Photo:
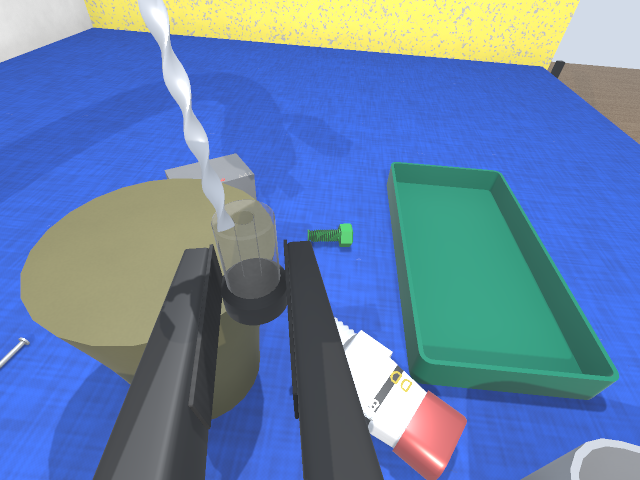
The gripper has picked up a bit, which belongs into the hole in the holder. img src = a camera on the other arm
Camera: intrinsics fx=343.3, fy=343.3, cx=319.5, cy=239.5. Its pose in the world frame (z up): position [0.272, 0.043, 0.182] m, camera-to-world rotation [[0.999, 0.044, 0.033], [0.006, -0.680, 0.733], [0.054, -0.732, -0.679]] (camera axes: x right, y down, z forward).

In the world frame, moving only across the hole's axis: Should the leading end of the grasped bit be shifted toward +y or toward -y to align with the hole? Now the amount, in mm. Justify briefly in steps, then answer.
Move to the right ≈ 3.0 mm, along [0.95, 0.30, 0.04]
Move further from the camera ≈ 2.5 mm, along [-0.30, 0.95, 0.00]
y: 3.0 × 0.3 + 2.5 × 0.95 = 3.3 mm
Final answer: 3.3 mm +y

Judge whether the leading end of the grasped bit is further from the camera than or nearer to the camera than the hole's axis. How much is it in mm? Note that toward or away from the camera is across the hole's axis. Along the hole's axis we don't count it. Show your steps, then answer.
Leading end at (226, 228), hole at (243, 217)
Gap along the axis ≈ 0.3 mm
Pushed straight in, it lands at (226, 229)
Its miss has a component of 9.5 px nearer to the camera
Scale that way ≈ 3.84 px/mm
Offset = 9.5 / 3.84 = 2.5 mm
Final answer: 2.5 mm nearer

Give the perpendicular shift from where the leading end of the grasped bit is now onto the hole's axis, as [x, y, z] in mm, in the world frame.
[2.1, 3.3, 0.1]

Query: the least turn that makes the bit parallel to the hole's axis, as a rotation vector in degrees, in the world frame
[12, 10, 1]

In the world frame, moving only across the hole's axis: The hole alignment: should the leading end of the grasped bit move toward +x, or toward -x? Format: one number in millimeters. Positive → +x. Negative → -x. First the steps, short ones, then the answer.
Move to the right ≈ 3.0 mm, along [0.95, 0.30, 0.04]
Move further from the camera ≈ 2.5 mm, along [-0.30, 0.95, 0.00]
x: 3.0 × 0.95 + 2.5 × -0.3 = 2.1 mm
Final answer: 2.1

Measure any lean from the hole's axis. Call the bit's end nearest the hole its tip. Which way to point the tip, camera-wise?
Away from the camera.

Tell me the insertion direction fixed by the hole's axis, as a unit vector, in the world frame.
[0.03, 0.01, -1.00]

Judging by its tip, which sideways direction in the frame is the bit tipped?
Right

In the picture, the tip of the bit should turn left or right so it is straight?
left
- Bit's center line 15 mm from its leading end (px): (195, 135)
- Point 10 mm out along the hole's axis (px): (234, 165)
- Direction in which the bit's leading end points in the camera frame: [0.15, 0.85, 0.51]
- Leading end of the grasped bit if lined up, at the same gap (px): (242, 215)
